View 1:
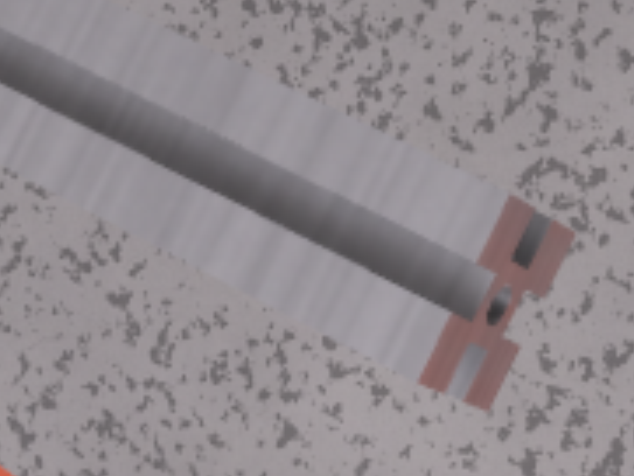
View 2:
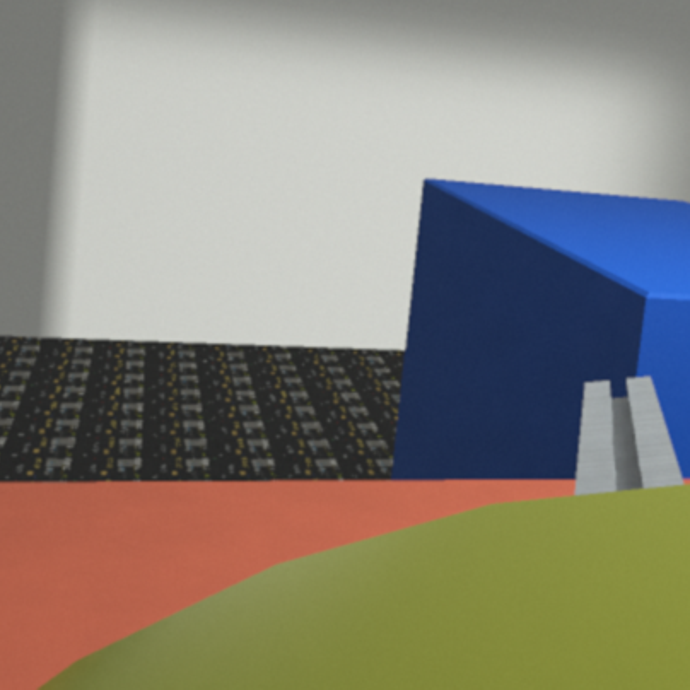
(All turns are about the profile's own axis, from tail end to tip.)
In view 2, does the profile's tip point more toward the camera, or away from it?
away
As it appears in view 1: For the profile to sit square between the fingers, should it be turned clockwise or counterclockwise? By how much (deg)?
counterclockwise, 5 degrees
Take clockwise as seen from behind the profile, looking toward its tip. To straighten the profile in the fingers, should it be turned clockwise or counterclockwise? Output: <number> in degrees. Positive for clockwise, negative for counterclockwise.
5
